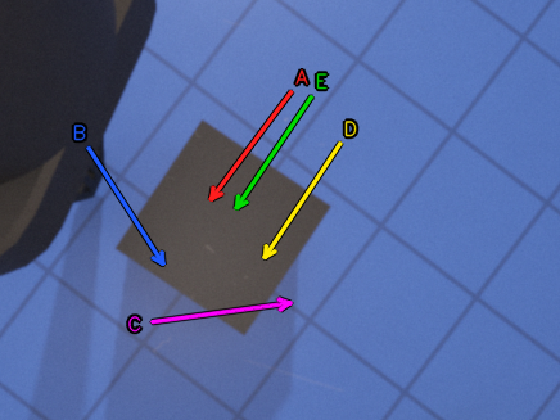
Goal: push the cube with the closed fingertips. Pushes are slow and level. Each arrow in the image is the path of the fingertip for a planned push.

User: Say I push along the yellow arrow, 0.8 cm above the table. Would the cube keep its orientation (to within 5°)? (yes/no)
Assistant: no
